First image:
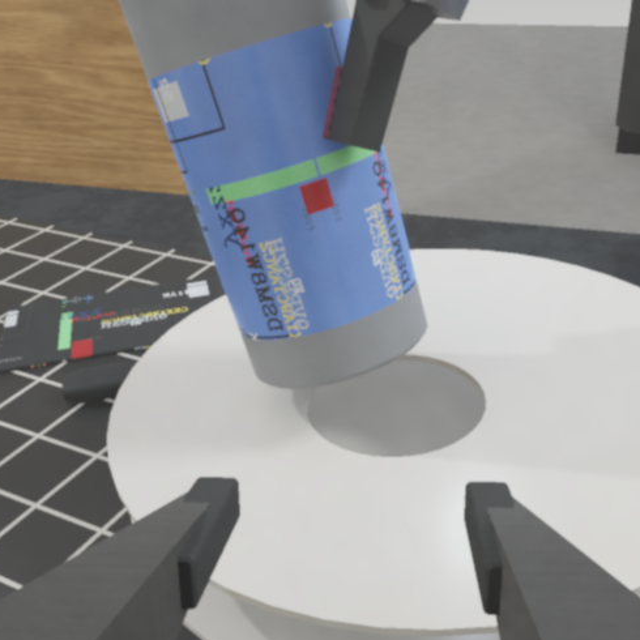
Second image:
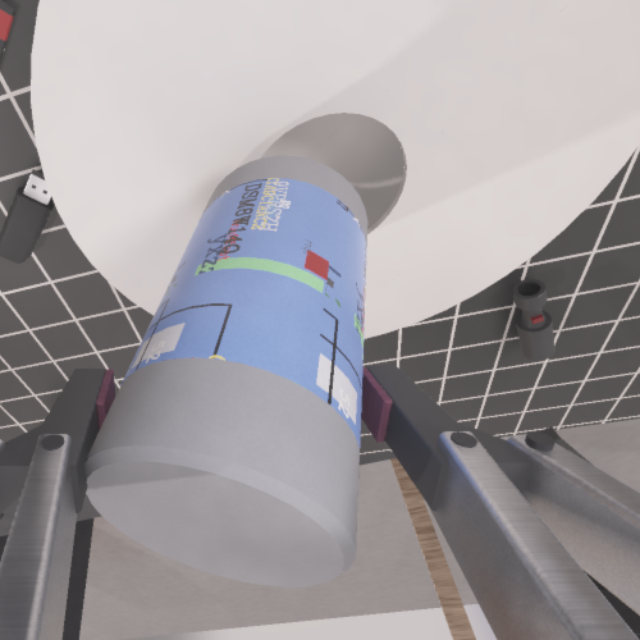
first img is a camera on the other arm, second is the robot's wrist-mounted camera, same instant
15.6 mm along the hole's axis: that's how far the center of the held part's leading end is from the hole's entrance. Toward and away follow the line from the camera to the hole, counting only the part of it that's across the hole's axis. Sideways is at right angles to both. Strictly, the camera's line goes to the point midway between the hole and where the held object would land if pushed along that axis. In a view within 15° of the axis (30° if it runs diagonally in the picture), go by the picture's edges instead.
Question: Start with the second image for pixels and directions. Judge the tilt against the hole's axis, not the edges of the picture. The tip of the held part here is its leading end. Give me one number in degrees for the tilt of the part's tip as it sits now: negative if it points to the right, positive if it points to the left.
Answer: -15°
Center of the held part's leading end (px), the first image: [342, 351]
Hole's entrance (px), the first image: [395, 401]
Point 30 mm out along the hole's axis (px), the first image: [392, 323]
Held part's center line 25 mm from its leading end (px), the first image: [320, 280]
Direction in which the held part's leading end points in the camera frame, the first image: [0.26, 0.85, 0.45]
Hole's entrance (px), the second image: [324, 192]
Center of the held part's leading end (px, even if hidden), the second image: [282, 228]
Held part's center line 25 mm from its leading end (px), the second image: [272, 269]
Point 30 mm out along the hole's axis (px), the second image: [343, 236]
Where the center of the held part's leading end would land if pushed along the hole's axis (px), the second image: [276, 206]
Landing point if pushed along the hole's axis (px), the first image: [345, 390]

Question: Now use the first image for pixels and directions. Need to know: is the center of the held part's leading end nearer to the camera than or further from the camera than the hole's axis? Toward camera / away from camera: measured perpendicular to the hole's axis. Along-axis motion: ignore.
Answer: Further

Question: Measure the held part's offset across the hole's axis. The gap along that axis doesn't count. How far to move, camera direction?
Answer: 8.6 mm toward the camera.

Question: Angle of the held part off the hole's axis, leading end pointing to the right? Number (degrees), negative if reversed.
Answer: +12

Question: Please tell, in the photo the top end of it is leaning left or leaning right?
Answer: left

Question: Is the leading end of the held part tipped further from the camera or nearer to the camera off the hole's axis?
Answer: Nearer

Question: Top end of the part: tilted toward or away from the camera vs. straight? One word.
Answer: away
